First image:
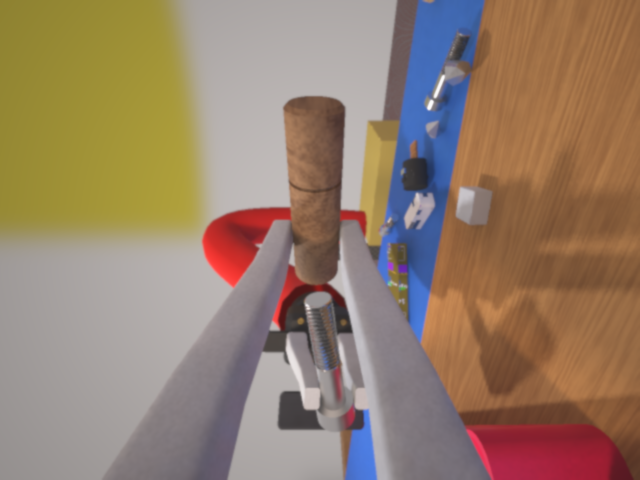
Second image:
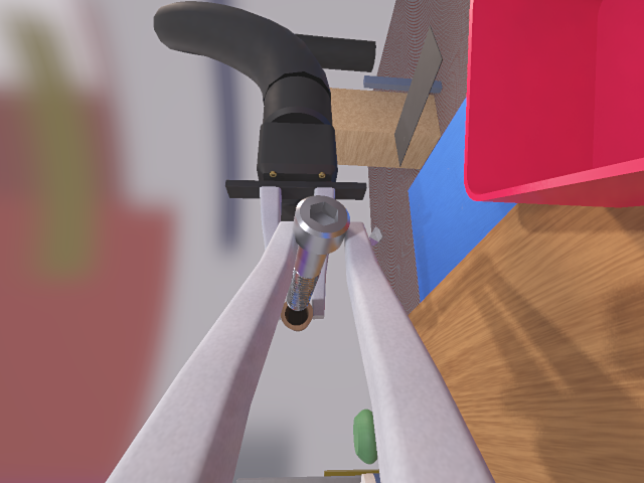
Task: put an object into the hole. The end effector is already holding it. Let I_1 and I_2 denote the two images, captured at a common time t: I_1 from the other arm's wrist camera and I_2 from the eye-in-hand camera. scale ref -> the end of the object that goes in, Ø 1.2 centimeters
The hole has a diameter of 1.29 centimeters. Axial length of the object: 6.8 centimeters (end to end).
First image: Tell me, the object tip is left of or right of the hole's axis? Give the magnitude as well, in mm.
right, 0.4 mm
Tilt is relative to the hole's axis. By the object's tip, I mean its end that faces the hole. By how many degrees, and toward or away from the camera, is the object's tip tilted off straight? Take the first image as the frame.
19 degrees, away from the camera.
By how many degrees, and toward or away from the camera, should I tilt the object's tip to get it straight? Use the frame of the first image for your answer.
19 degrees, toward the camera.
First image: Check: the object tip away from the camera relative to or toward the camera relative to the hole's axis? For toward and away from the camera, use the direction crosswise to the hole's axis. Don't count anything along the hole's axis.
toward
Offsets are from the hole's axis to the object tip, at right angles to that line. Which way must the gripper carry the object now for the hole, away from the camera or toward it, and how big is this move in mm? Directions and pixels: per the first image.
Away from the camera, 5.6 mm.
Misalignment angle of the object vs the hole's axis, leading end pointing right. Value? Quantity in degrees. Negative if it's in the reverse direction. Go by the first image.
-7
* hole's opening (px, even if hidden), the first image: (316, 268)
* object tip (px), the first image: (317, 298)
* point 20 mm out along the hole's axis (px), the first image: (317, 300)
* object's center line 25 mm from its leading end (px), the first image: (325, 346)
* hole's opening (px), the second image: (296, 313)
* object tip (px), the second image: (297, 300)
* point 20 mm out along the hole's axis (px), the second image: (296, 310)
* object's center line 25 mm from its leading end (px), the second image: (305, 276)
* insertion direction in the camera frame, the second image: [-0.09, 0.32, 0.94]
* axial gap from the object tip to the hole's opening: 12.1 mm
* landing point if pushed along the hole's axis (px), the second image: (298, 302)
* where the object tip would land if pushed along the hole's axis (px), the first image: (317, 278)
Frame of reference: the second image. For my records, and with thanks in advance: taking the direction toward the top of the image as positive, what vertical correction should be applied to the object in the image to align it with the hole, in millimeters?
-5.6 mm
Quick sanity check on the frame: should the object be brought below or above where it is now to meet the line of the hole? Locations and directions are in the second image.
Below
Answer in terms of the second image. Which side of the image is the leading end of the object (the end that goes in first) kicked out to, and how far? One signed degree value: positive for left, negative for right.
7°
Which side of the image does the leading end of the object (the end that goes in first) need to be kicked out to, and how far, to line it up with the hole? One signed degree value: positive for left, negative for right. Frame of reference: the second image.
-7°
